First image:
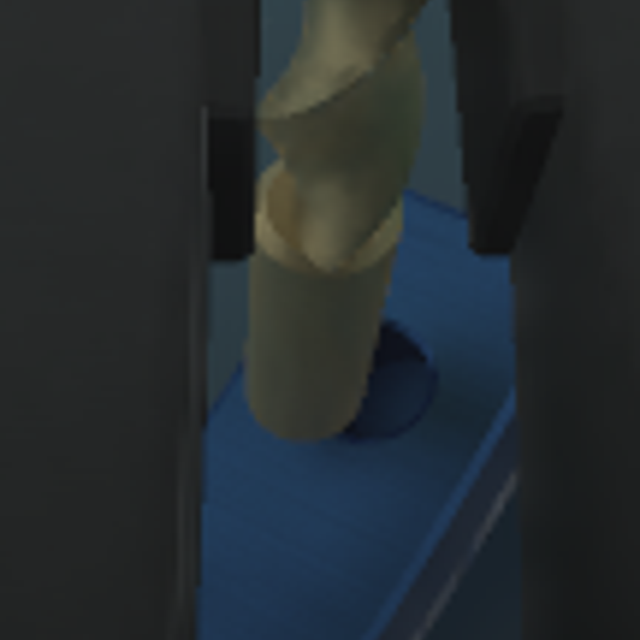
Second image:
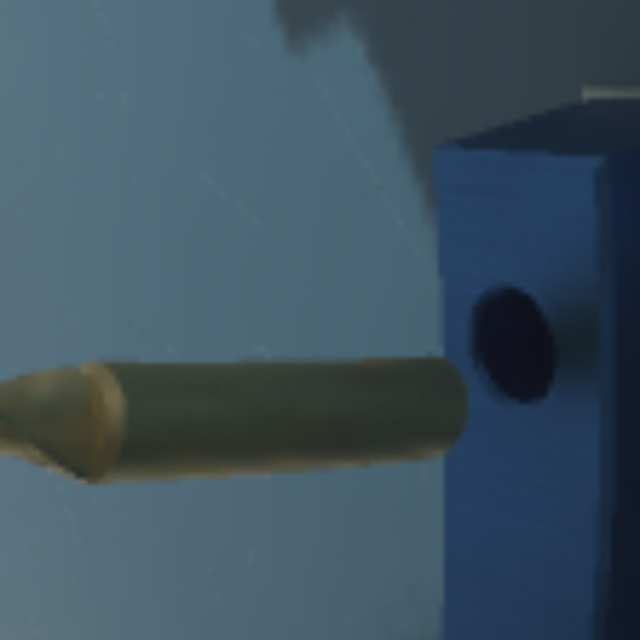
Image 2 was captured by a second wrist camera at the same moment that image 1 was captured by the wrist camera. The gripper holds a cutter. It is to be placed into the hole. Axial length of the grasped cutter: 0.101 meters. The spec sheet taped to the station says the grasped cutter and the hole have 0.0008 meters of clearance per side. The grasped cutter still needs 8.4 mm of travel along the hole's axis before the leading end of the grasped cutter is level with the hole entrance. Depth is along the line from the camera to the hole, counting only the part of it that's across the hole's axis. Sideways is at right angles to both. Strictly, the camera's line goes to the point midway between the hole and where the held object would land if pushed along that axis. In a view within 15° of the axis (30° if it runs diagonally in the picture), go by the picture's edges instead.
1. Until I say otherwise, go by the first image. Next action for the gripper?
Tilt the cutter's rear end 14° left and 9° down in the image, pivoting on its leading end. Shift the cutter 4.5 mm right and 2.4 mm up in the image. Then slide it straight in.
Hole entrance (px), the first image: x=366, y=380
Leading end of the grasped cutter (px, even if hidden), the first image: x=304, y=394
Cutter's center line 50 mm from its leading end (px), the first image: x=331, y=176
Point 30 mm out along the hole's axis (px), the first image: x=301, y=331
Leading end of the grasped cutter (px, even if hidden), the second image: x=436, y=407
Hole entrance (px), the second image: x=510, y=348
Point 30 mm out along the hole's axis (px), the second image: x=276, y=433
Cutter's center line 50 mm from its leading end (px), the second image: x=33, y=422
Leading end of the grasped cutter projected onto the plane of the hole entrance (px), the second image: x=495, y=383
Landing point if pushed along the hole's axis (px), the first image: x=322, y=405
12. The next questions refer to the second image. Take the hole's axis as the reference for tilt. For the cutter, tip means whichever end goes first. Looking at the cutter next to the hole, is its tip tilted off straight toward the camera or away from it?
Its tip is tilted off away from the camera.
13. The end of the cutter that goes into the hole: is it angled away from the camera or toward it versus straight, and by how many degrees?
Away from the camera, 13°
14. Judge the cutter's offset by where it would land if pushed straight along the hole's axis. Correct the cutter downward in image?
No
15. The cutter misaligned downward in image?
Yes
